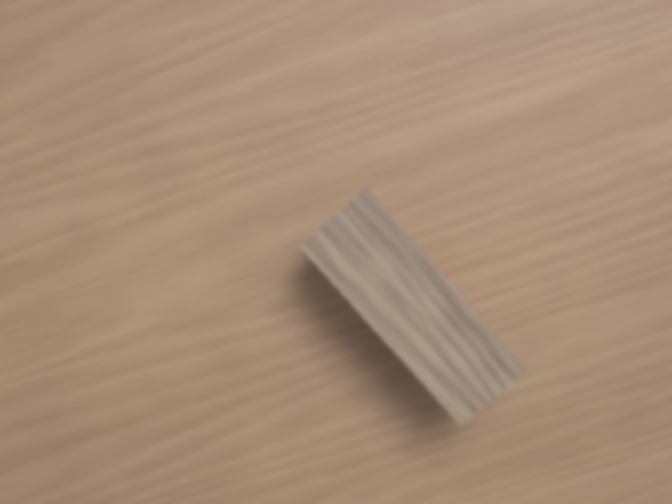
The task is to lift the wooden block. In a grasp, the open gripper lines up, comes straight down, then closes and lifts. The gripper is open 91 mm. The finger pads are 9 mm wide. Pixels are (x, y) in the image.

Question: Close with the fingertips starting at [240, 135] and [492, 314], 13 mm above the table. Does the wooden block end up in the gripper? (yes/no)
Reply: no
